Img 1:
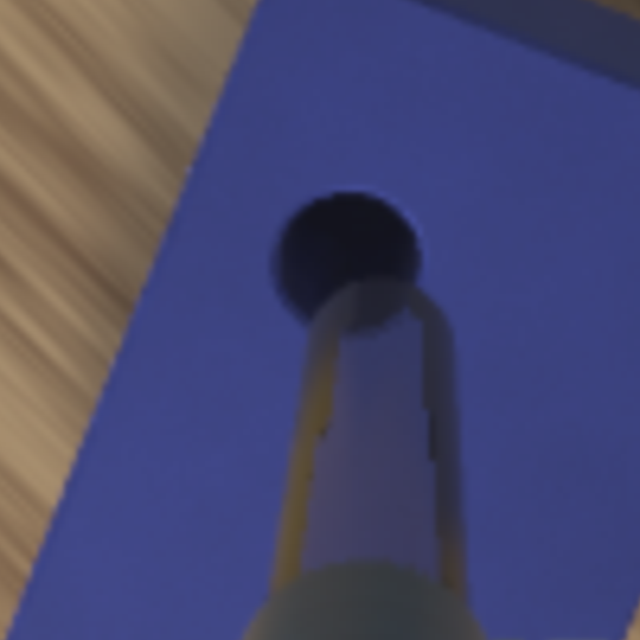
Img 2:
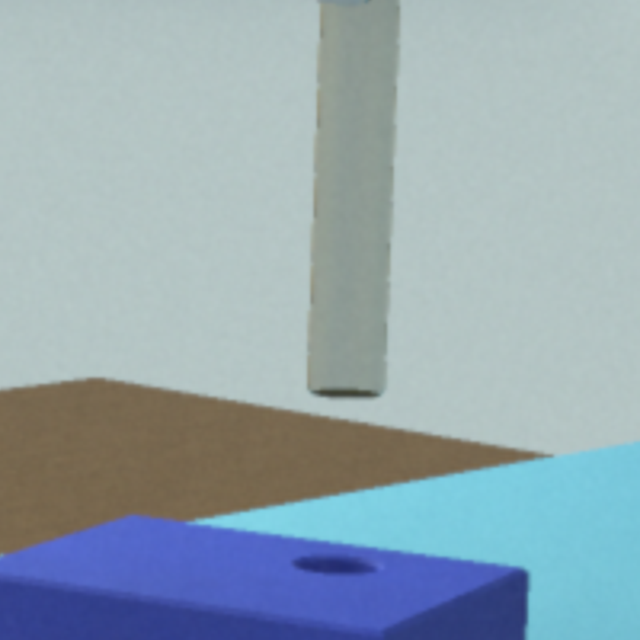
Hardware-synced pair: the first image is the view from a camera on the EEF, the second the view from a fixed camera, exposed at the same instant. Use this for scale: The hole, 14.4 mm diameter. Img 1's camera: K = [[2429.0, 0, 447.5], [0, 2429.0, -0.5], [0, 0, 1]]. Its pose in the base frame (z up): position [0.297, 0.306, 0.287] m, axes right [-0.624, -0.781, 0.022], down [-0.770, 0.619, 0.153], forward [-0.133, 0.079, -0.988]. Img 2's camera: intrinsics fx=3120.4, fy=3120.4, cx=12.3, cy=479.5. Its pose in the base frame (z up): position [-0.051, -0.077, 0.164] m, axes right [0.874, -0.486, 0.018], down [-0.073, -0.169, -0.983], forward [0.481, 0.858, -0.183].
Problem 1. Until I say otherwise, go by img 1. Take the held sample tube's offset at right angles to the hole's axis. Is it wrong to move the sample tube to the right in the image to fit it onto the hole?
Yes
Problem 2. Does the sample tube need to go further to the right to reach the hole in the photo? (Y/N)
N
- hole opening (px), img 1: (349, 263)
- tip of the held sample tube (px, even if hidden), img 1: (381, 348)
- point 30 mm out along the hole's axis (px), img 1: (343, 353)
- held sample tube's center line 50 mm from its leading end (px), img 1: (370, 570)
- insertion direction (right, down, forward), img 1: [-0.02, -0.15, 0.99]
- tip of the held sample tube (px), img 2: (345, 393)
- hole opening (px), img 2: (337, 564)
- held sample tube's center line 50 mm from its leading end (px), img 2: (357, 93)
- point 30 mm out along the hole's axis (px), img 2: (344, 390)
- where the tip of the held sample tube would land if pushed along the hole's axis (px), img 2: (339, 568)
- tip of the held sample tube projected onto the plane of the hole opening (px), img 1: (382, 259)
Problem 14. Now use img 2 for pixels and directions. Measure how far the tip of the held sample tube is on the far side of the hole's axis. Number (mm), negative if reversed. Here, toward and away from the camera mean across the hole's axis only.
-3.3
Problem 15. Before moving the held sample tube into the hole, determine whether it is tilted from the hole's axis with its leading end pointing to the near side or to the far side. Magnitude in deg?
near side, 1°
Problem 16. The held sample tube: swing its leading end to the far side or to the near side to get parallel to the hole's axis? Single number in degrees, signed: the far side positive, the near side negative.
1
